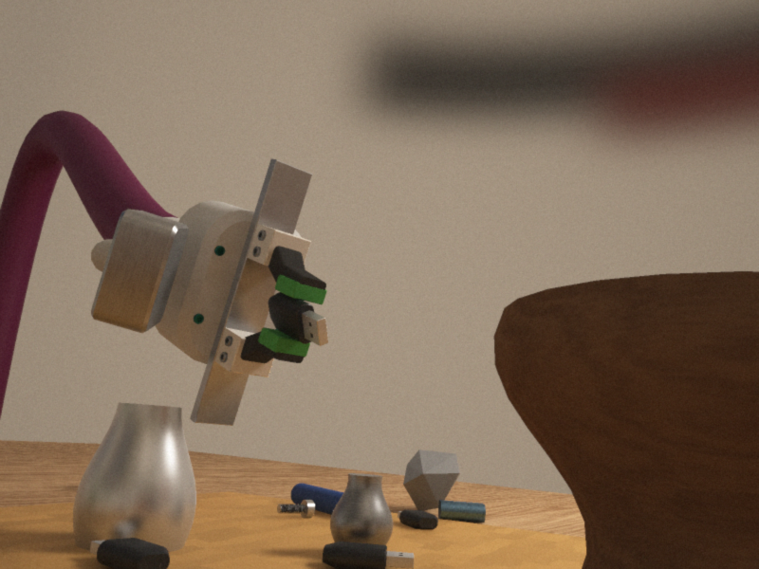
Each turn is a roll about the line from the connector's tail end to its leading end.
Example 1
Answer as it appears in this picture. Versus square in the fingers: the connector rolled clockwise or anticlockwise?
anticlockwise

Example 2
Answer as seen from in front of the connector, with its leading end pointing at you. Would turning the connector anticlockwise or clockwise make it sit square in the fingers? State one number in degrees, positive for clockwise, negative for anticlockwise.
29

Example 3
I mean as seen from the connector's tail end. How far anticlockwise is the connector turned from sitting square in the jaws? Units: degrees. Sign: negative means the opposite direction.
-29
